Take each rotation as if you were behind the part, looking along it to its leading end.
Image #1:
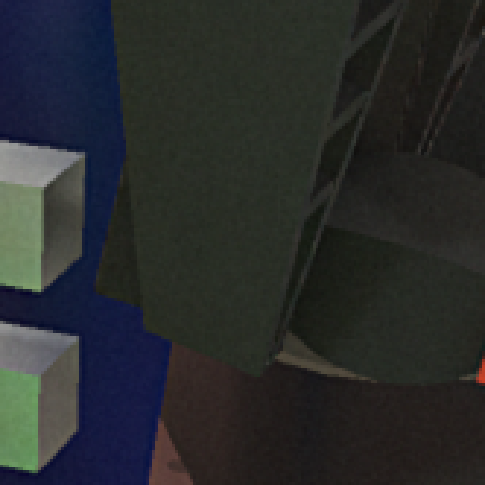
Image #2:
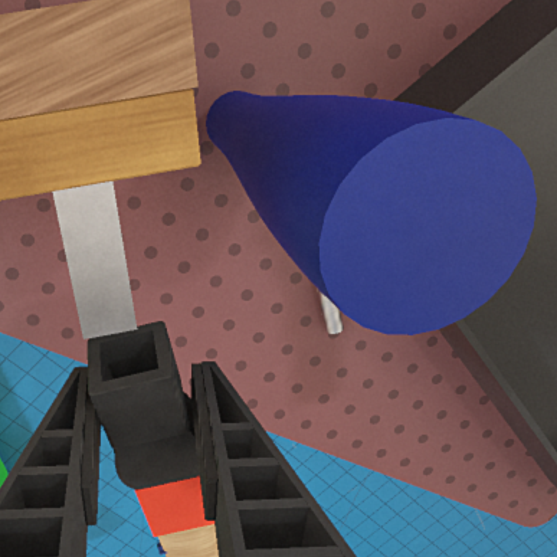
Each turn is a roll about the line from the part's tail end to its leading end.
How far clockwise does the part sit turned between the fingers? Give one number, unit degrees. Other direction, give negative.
4
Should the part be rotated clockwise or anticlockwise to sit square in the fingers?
Anticlockwise
